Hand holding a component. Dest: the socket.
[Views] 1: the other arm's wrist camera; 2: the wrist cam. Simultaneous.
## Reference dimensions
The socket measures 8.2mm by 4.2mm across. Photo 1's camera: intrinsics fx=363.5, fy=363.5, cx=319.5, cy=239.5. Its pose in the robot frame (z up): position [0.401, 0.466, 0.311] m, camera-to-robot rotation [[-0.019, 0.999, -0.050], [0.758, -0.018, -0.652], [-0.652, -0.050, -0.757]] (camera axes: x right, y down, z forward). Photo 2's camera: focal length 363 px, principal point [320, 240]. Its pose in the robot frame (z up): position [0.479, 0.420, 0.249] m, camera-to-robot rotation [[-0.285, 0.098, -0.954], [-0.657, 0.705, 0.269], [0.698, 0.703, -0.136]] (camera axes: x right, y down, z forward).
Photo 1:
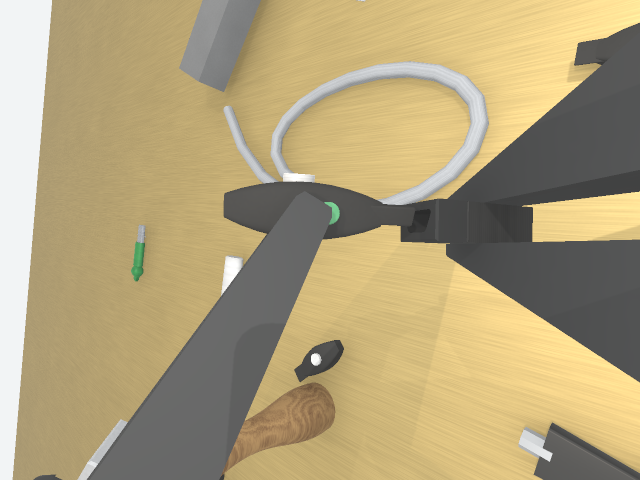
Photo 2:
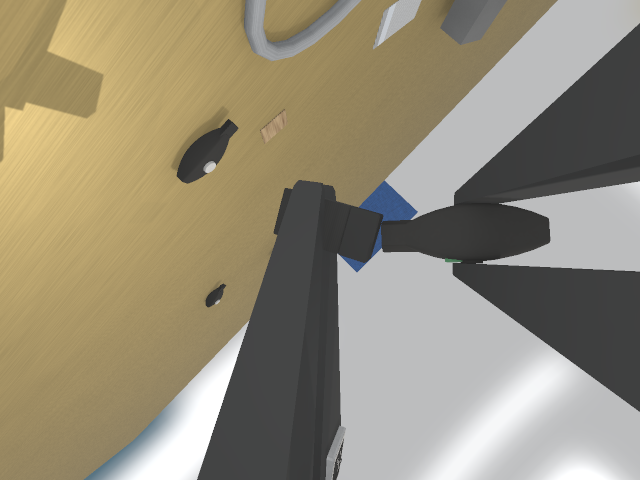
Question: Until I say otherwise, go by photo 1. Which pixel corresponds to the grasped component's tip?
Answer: [408, 215]
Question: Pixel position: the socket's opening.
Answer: [416, 221]
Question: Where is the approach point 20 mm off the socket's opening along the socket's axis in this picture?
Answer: [319, 215]
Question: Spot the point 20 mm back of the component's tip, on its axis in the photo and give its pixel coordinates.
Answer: [305, 209]
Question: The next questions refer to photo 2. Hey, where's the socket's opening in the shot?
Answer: [375, 238]
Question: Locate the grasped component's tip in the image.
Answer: [381, 235]
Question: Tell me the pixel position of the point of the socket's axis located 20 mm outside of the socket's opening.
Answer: [461, 264]
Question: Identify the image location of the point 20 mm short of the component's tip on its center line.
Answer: [471, 233]
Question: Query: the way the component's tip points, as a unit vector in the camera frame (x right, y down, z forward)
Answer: [-0.97, 0.03, 0.25]
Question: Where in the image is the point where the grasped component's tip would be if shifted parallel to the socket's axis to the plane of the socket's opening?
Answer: [377, 234]
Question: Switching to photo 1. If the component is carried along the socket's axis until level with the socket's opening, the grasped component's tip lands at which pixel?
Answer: [414, 216]
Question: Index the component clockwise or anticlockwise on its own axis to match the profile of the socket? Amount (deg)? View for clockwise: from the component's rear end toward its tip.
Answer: 10 deg anticlockwise
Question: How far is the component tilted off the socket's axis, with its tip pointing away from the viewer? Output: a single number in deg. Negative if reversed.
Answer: -19
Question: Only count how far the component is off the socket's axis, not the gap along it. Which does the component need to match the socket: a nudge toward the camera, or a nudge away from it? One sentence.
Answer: It needs a nudge toward the camera.
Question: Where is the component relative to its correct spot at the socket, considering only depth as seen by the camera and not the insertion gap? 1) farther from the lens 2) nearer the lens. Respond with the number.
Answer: 1
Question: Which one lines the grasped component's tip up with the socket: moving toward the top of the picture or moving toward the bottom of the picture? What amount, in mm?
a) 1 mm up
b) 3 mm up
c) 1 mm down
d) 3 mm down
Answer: c
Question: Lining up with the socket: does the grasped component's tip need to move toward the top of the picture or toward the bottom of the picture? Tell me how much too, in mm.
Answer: 1 mm down
